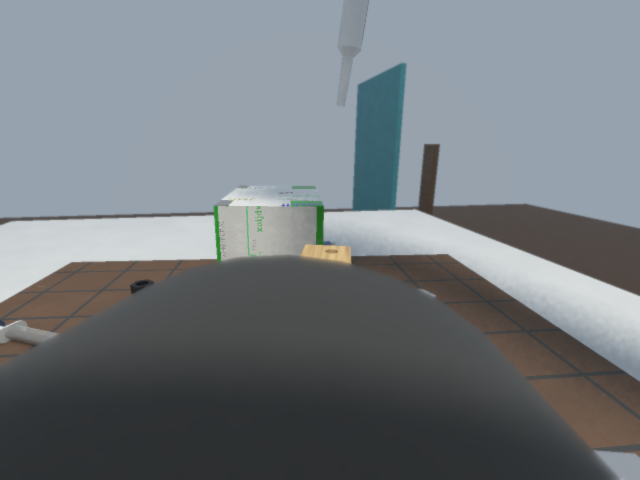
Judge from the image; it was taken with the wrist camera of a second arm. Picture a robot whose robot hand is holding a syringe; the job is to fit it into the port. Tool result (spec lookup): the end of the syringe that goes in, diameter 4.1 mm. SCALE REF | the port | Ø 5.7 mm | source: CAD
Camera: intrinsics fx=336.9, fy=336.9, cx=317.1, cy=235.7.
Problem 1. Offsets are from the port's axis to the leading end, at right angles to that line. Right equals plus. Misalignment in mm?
2.0 mm

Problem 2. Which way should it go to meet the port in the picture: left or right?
Left

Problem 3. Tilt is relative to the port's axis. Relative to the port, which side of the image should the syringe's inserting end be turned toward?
Right

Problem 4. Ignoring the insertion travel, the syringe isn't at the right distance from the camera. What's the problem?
It's too far from the camera.

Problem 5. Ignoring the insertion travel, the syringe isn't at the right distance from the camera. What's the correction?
Bring it closer to the camera.

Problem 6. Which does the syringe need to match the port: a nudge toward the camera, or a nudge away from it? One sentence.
It needs a nudge toward the camera.

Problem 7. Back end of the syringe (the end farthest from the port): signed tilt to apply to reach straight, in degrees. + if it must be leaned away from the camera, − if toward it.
4°

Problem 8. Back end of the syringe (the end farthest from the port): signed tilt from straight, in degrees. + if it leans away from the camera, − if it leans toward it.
-4°
